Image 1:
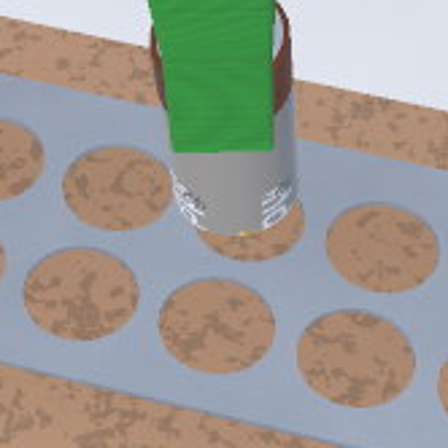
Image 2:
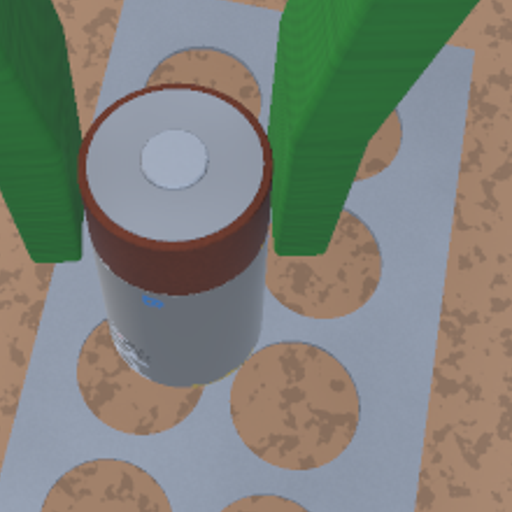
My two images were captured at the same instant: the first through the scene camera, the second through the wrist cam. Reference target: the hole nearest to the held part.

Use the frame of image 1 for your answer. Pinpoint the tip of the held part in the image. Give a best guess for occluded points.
(236, 184)
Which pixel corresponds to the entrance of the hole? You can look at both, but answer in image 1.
(216, 324)
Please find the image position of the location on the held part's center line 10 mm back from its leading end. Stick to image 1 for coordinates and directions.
(233, 156)
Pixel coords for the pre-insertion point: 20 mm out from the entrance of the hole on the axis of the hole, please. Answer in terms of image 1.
(222, 273)
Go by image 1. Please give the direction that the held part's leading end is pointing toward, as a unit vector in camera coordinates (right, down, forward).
[0.13, 0.49, 0.86]
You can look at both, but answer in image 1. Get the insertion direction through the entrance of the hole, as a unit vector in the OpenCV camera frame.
[0.00, 0.56, 0.83]
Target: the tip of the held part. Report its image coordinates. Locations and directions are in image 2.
(185, 315)
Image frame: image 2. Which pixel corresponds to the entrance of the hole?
(141, 370)
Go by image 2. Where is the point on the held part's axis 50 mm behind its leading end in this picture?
(174, 162)
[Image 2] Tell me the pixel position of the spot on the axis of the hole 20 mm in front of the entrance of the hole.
(143, 344)
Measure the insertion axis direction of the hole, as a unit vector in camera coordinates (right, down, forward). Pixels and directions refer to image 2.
[-0.02, 0.37, 0.93]
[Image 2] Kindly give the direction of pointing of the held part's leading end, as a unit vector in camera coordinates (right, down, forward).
[0.06, 0.48, 0.87]
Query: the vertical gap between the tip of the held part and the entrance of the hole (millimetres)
43 mm
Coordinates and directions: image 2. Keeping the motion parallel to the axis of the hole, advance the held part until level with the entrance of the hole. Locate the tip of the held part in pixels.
(173, 375)
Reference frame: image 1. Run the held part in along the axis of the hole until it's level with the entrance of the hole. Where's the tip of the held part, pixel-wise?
(222, 300)
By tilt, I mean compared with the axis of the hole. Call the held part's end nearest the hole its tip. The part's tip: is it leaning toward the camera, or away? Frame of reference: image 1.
away
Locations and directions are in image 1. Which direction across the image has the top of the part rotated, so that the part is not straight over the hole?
Left
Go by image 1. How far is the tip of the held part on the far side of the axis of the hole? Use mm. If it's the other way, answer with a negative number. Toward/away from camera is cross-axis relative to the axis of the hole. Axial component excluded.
7
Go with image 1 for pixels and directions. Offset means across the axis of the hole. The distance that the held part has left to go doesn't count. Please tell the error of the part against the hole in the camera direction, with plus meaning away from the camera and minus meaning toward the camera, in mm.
+7 mm
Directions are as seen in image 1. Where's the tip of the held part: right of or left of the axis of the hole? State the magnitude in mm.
Right, 1 mm
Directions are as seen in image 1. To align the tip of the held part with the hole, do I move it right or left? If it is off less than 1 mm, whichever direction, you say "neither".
neither
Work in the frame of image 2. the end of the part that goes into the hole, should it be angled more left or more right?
left
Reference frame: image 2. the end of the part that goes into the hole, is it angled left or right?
right
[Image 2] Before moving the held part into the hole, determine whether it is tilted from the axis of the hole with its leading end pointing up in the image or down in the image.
Down
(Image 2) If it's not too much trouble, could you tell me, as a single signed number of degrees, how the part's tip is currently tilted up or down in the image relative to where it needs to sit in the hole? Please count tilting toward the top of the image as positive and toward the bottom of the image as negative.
-8°
